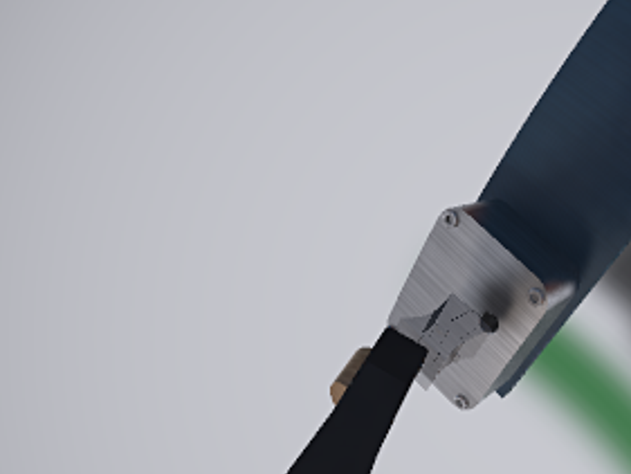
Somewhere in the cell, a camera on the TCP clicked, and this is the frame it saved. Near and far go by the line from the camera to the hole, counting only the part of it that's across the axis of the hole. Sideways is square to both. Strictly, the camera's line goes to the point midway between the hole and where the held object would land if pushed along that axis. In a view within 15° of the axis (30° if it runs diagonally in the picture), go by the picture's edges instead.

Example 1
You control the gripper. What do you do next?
Shift the grasped component 3.8 mm down in the image and 1.3 mm toward the camera. Then push it straight in.
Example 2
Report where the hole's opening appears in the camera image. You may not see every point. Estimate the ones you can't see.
(488, 322)
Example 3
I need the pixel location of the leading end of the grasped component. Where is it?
(476, 317)
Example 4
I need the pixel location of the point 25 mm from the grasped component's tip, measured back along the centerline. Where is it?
(434, 342)
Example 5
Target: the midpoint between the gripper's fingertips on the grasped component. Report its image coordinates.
(390, 372)
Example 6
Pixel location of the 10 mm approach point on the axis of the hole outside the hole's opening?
(472, 332)
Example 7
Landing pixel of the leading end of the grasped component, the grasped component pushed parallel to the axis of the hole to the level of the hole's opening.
(481, 314)
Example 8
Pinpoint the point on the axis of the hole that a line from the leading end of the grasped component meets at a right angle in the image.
(484, 325)
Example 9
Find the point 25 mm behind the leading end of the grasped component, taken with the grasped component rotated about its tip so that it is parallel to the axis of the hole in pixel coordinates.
(433, 341)
